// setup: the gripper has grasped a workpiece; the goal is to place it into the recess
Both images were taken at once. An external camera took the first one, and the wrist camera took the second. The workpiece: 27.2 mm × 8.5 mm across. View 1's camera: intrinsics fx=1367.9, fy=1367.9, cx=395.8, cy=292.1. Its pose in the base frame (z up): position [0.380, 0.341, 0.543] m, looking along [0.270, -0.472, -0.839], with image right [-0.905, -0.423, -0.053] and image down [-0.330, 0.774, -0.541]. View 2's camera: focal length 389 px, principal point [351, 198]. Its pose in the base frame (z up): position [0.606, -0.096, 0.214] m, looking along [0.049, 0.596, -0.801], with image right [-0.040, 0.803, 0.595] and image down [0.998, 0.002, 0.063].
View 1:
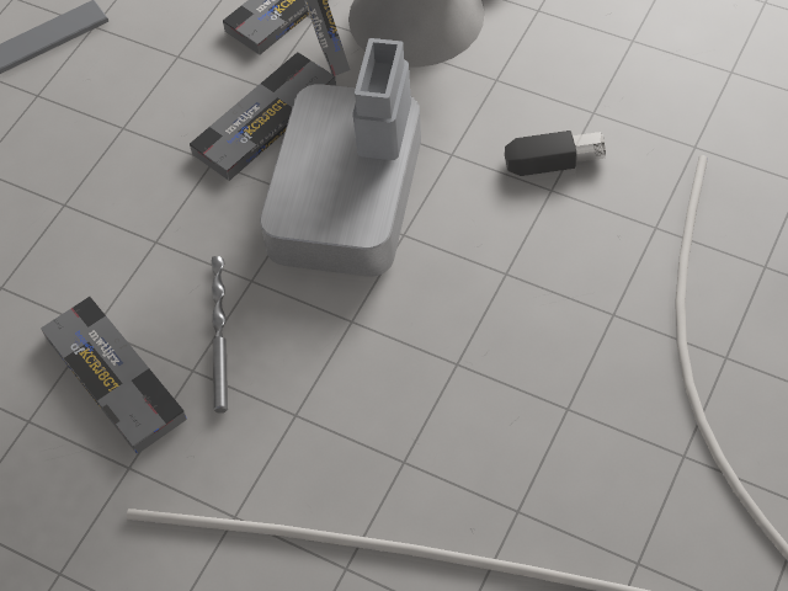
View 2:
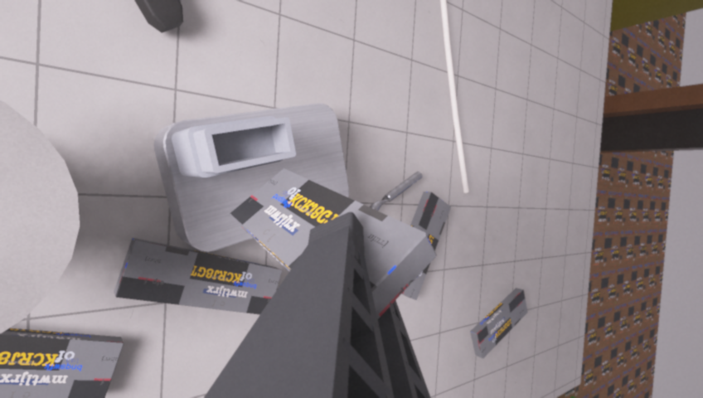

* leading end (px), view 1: [334, 56]
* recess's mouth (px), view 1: [379, 67]
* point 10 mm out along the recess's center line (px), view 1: [377, 52]
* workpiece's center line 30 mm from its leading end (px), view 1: [317, 6]
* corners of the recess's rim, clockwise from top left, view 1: [372, 42], [397, 44], [385, 93], [360, 91]
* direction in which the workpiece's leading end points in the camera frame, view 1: [0.22, 0.61, 0.76]
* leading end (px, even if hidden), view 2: [263, 197]
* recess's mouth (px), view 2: [253, 143]
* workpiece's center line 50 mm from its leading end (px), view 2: [327, 240]
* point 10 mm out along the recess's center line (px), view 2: [264, 142]
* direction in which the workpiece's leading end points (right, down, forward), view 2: [-0.56, -0.25, 0.79]
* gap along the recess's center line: 2.6 mm
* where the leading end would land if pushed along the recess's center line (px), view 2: [260, 197]
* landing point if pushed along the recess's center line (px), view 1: [335, 60]
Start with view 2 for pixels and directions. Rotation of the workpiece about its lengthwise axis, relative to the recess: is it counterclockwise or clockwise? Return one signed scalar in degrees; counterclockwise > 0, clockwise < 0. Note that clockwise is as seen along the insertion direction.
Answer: +28.2
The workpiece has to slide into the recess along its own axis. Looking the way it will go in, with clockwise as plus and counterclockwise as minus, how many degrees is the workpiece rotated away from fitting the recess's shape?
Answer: -28.2°
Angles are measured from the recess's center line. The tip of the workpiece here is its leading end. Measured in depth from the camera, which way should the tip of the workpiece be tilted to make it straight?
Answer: Toward the camera
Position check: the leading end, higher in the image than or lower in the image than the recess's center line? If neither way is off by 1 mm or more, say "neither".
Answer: lower
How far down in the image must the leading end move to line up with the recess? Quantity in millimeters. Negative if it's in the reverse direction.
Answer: -21.2
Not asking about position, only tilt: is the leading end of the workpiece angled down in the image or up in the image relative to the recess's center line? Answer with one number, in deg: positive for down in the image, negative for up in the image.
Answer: -11.0
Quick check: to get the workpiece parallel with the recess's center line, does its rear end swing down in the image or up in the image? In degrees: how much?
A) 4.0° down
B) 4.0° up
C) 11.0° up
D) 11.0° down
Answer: C
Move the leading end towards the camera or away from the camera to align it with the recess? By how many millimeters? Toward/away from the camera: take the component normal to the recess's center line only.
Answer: towards, 2.9 mm
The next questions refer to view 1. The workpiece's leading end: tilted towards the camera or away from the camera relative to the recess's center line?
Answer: towards
